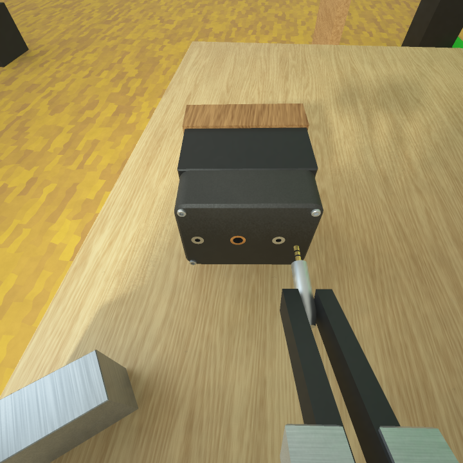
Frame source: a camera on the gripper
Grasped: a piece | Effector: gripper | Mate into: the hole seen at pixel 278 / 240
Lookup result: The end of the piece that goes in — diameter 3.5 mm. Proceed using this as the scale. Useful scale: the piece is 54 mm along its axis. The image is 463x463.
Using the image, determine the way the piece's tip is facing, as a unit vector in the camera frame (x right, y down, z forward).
[0.02, -0.80, 0.60]

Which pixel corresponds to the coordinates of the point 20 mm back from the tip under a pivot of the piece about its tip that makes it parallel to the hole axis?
(300, 272)

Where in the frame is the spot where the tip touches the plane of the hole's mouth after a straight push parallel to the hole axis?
(294, 238)

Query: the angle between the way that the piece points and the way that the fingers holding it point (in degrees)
26

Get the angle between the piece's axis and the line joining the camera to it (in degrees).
57

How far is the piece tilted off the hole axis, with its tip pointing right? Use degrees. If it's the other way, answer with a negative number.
0

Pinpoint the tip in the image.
(296, 246)

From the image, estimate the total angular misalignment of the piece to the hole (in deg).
0
